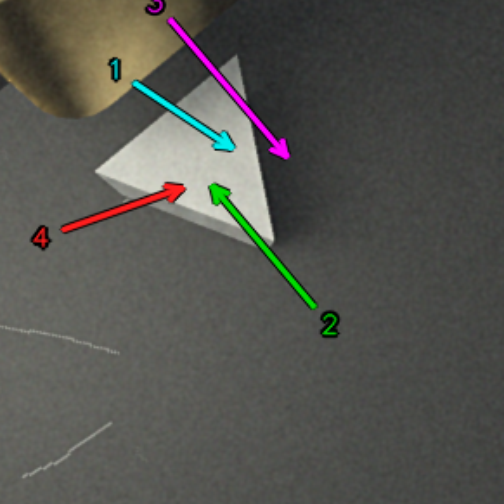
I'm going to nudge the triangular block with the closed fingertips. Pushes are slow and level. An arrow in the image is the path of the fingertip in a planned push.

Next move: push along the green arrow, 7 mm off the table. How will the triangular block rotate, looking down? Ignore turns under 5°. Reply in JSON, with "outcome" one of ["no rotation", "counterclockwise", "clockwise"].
{"outcome": "no rotation"}
